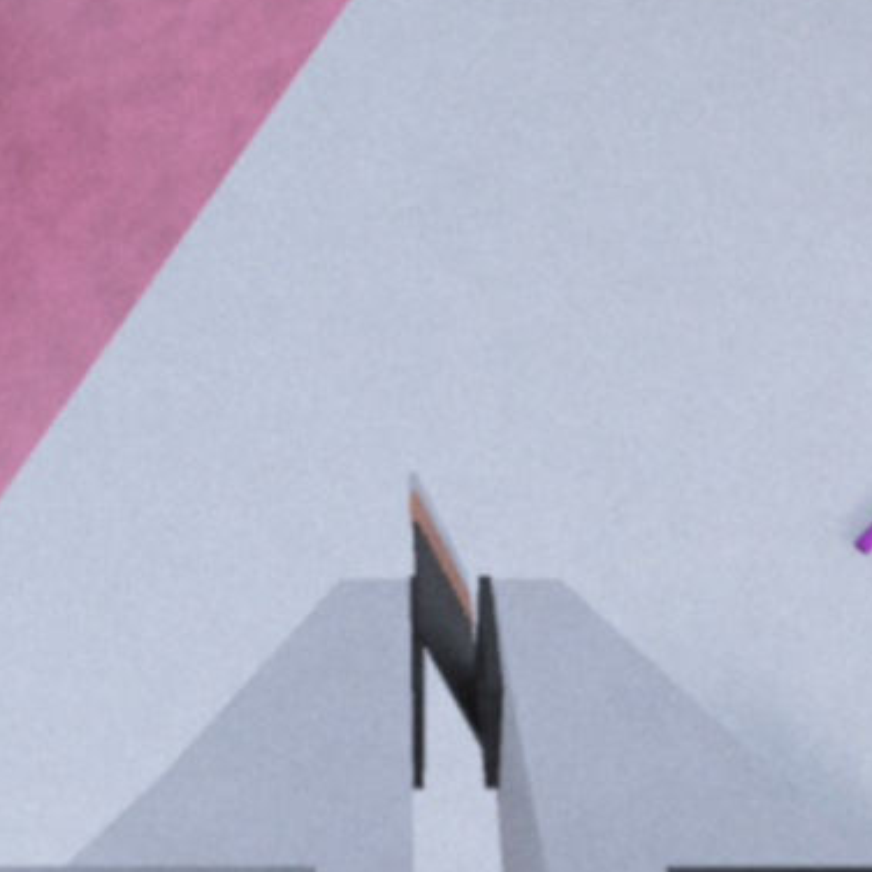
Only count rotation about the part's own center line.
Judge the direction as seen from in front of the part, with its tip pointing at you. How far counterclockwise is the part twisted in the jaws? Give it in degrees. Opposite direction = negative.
-25
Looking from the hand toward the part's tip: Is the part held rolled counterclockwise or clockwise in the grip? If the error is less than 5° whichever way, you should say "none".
counterclockwise
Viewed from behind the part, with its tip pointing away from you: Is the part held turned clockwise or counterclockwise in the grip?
counterclockwise
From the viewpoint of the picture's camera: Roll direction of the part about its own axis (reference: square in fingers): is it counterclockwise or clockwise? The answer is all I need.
counterclockwise
